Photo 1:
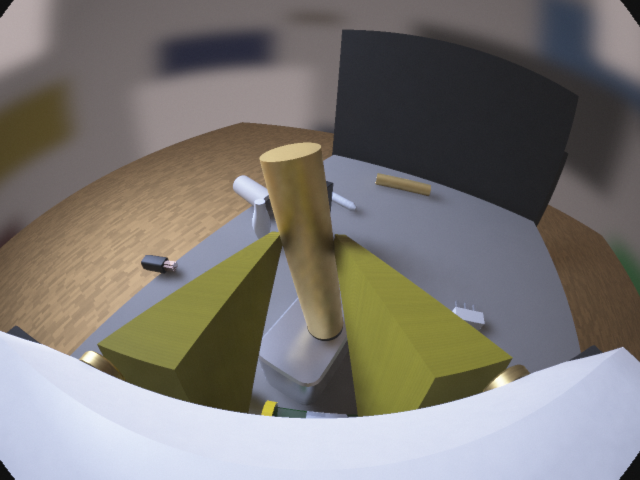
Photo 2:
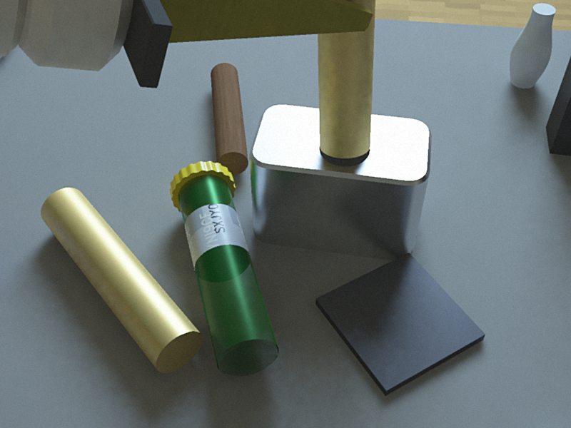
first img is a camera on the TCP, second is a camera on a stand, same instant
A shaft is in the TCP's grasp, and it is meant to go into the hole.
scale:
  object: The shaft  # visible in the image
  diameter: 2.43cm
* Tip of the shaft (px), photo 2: [344, 145]
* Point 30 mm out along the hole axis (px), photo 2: [348, 98]
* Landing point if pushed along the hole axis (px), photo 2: [344, 149]
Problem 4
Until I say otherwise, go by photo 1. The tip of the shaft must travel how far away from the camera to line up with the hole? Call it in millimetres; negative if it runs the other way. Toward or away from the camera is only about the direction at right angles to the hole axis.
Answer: 0
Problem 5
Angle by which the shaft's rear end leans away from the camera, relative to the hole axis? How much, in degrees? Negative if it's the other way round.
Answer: 0
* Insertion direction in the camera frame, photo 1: [-0.05, 0.79, 0.62]
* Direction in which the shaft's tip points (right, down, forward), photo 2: [0.04, 0.81, 0.58]
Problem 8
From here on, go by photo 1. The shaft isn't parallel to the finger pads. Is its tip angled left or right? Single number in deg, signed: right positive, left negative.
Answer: 11
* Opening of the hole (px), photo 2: [344, 149]
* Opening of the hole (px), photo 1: [325, 325]
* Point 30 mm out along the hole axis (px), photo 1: [329, 299]
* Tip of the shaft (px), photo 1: [325, 323]
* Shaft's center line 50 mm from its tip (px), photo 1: [314, 271]
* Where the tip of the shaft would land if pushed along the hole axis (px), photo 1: [325, 325]
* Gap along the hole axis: 3 mm
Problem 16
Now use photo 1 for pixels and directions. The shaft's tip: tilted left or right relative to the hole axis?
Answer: Right
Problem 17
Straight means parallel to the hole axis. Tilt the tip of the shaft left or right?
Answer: Left
